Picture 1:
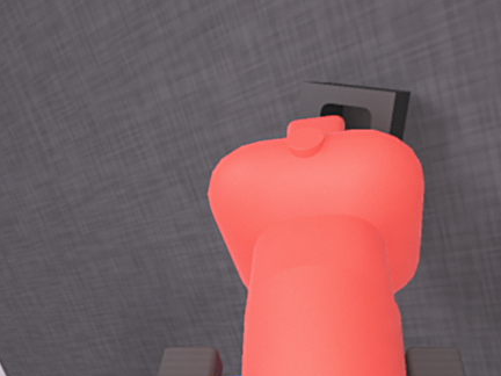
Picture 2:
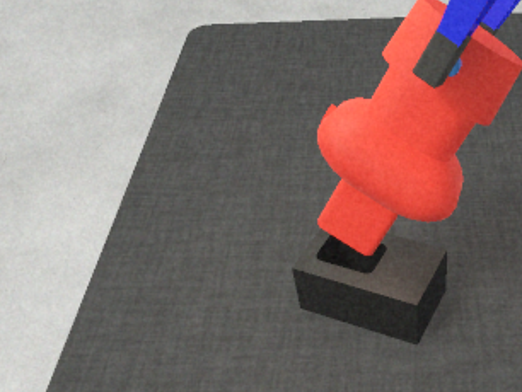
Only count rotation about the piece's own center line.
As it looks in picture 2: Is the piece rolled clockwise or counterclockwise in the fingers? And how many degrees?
8° counterclockwise
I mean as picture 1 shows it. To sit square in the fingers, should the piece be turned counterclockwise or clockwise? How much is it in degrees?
8° clockwise
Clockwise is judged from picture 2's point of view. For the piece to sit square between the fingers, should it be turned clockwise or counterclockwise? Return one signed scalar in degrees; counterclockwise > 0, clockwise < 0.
-8
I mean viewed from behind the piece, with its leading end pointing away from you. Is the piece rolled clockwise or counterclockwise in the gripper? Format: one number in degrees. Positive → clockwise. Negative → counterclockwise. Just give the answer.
-8
